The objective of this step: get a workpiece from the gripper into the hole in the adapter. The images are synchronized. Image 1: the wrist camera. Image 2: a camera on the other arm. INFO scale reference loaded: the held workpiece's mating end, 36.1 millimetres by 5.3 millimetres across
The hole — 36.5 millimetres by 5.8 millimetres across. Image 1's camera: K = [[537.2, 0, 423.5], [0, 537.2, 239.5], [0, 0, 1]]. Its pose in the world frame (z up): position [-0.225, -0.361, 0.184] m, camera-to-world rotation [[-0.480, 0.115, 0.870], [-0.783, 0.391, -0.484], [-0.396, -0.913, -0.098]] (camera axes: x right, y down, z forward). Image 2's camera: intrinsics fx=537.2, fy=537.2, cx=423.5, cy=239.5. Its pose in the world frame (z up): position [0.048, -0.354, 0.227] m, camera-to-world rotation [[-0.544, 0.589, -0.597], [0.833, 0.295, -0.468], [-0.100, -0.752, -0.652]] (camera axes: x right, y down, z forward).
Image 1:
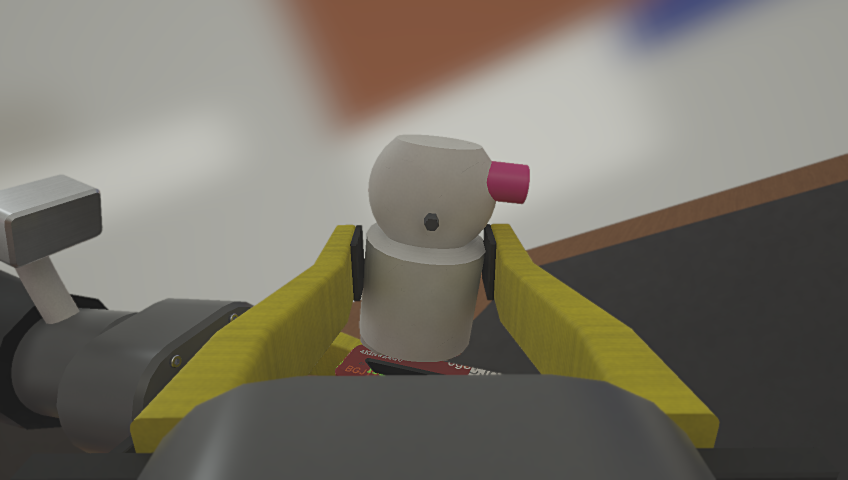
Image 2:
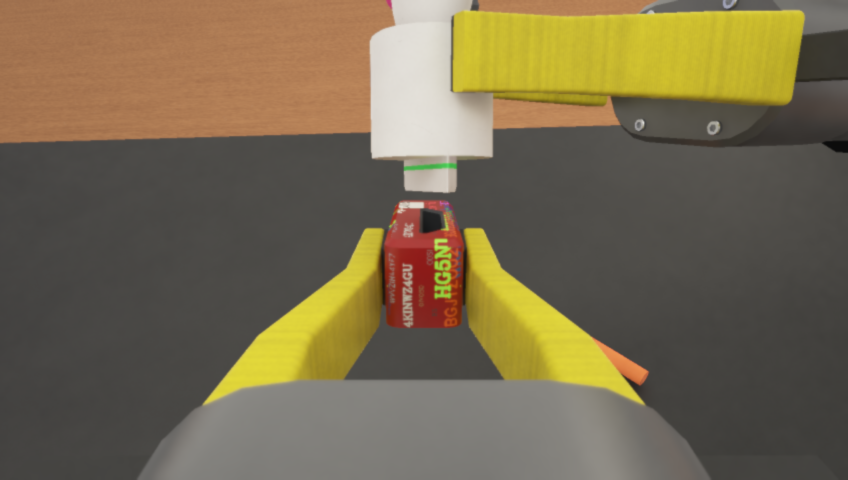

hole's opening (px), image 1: [411, 374]
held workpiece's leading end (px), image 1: [411, 353]
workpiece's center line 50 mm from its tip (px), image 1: [429, 219]
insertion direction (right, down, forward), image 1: [0.01, 0.93, 0.38]
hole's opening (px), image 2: [432, 219]
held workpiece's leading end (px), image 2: [431, 191]
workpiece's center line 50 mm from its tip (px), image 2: [431, 17]
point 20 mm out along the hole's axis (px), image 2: [432, 152]
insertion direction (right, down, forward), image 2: [0.00, 0.97, 0.24]
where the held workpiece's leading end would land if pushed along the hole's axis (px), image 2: [431, 219]
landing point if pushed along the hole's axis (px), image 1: [412, 374]
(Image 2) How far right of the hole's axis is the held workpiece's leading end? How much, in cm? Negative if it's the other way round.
0.0
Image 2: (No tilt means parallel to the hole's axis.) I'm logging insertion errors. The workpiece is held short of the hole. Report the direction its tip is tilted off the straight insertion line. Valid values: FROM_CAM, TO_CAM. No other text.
TO_CAM
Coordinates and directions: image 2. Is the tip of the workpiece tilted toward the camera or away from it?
toward
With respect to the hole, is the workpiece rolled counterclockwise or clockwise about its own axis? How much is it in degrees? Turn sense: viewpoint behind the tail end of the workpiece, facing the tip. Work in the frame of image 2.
counterclockwise, 21°
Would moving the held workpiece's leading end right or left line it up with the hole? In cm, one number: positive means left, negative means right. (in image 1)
0.0
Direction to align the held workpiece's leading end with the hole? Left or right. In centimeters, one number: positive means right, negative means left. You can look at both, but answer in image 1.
0.0
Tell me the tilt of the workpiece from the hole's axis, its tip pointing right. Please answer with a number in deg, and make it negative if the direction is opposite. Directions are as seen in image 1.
-7
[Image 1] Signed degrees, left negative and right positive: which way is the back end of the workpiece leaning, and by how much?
+7°
